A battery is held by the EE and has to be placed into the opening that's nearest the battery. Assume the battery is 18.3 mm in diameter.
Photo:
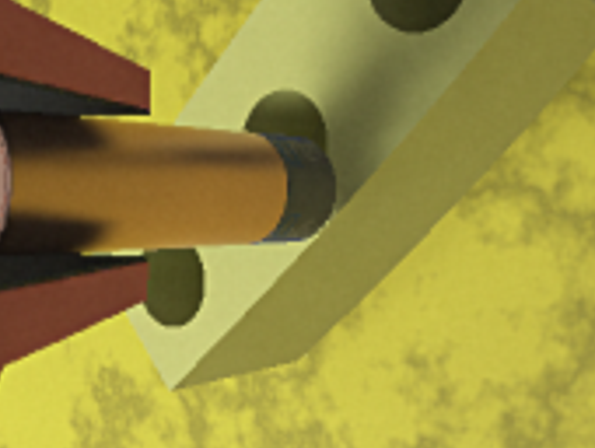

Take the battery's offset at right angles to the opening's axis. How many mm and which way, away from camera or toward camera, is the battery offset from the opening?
8.7 mm toward the camera.
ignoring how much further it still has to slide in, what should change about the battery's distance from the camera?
make it farther
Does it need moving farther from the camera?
Yes.
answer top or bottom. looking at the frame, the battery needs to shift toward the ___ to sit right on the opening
top
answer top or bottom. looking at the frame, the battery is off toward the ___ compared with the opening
bottom
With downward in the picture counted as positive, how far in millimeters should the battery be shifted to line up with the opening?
-8.1 mm
